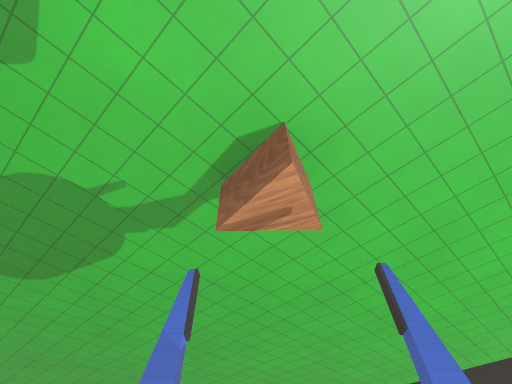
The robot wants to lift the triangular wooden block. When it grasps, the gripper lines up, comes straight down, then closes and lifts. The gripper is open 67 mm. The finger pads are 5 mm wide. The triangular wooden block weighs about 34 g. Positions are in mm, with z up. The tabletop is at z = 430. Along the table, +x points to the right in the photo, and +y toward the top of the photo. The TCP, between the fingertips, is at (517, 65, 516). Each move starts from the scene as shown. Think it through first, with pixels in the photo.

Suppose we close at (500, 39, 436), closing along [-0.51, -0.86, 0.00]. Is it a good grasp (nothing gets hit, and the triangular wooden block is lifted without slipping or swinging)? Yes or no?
Open fingertips: (223, 220) and (273, 151)
Their height above the table: 6 mm
Way in: a finger hits the triangular wooden block at (275, 186).
Answer: No

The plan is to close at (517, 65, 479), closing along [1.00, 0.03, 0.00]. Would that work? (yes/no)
Open fingertips: (209, 205) and (349, 201)
Their height above the table: 49 mm
Way in: clear.
Between the pads: nothing. They close 7 mm short of it.
Answer: no

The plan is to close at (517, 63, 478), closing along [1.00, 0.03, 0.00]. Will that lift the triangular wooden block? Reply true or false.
Open fingertips: (211, 208) and (348, 203)
Their height above the table: 48 mm
Way in: clear.
Between the pads: nothing. They close 6 mm short of it.
Answer: false

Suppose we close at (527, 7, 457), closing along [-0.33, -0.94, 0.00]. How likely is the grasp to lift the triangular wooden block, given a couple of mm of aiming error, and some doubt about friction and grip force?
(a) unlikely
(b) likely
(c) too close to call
Open fingertips: (268, 273) and (308, 211)
Their height above the table: 27 mm
Way in: a finger hits the triangular wooden block at (309, 228).
Answer: a
